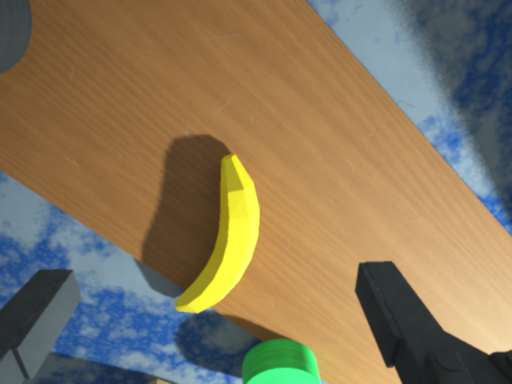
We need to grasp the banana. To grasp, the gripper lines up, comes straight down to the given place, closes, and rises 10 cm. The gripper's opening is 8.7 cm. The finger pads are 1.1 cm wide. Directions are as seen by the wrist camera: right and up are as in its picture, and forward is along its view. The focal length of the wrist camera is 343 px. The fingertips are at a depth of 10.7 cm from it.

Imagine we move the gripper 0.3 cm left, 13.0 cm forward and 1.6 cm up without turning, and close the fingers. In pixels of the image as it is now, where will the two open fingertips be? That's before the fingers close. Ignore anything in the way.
(171, 209) and (297, 207)

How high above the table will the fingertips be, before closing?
0.7 cm

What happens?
It's held firmly, and lifts cleanly.

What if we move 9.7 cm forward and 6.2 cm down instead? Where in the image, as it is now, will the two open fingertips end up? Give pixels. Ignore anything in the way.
(164, 343) and (309, 338)

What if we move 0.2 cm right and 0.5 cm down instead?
(84, 300) and (362, 292)
